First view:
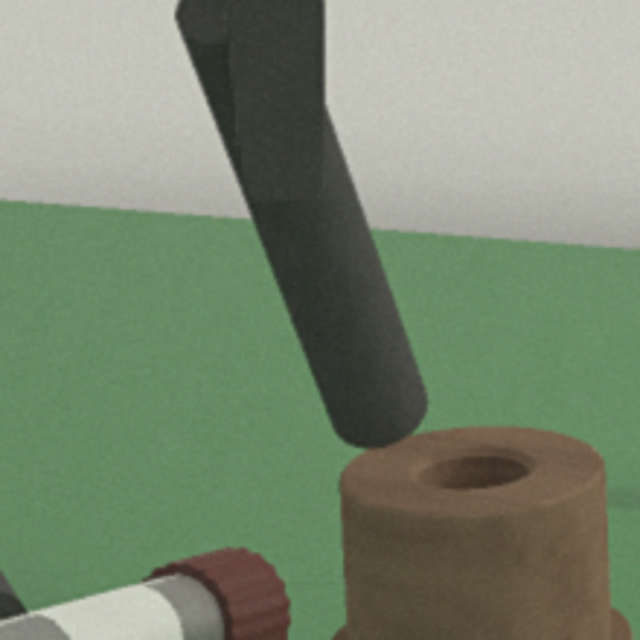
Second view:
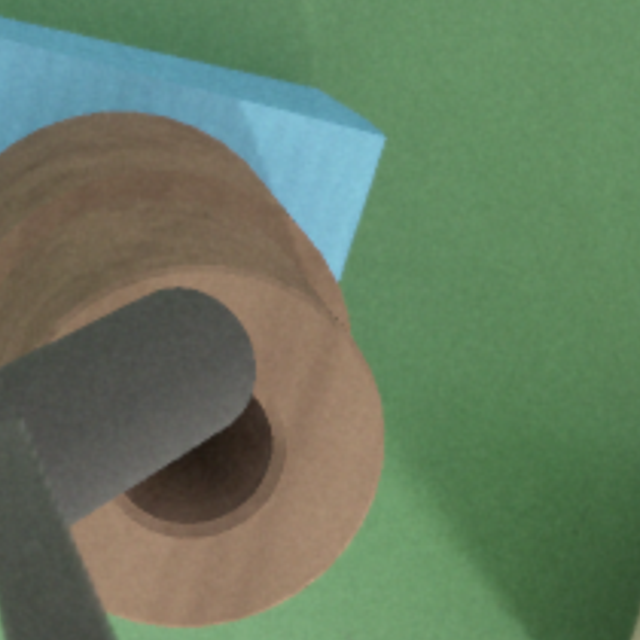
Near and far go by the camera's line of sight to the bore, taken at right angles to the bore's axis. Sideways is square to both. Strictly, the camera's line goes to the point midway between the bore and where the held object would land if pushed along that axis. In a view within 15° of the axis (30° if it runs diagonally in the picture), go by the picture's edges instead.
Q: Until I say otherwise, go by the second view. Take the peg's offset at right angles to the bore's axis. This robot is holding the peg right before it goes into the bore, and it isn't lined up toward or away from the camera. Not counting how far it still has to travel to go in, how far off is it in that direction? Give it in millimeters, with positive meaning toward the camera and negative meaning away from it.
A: +8.4 mm
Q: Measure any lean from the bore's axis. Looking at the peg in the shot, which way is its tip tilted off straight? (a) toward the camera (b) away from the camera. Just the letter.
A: b
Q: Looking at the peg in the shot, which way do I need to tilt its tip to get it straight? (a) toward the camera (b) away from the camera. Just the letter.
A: a
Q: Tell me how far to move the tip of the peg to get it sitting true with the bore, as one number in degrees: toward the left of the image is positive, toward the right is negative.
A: 28°
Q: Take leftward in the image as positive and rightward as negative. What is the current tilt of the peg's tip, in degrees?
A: -28°
